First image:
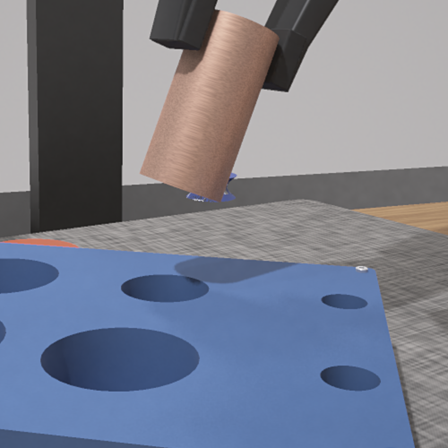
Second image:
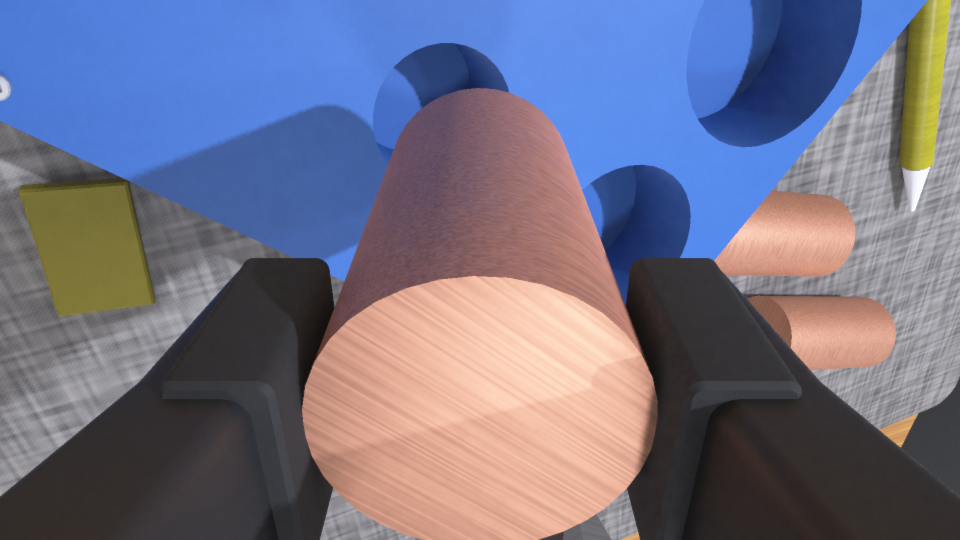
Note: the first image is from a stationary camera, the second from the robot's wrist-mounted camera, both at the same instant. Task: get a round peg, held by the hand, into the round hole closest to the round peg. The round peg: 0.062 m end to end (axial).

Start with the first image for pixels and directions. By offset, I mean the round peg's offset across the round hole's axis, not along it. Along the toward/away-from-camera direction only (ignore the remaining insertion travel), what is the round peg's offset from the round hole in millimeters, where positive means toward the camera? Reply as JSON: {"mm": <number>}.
{"mm": -3}
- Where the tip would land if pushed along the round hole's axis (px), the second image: (420, 122)
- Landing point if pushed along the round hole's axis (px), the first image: (178, 285)
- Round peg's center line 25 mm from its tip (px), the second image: (480, 243)
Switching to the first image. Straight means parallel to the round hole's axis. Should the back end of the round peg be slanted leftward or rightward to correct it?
It should be slanted leftward.
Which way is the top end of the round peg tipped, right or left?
It's tipped right.
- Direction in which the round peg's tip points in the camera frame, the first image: [-0.34, 0.94, 0.03]
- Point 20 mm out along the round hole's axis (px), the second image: (475, 145)
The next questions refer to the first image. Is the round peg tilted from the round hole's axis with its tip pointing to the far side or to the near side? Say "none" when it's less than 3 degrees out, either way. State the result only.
Near side
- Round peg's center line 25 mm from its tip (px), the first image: (203, 122)
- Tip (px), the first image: (180, 187)
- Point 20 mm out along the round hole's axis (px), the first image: (165, 235)
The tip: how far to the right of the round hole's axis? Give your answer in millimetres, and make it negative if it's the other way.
5
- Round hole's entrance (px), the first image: (164, 287)
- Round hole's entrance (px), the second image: (444, 118)
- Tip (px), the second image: (480, 179)
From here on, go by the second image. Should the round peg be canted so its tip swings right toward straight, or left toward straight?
Left
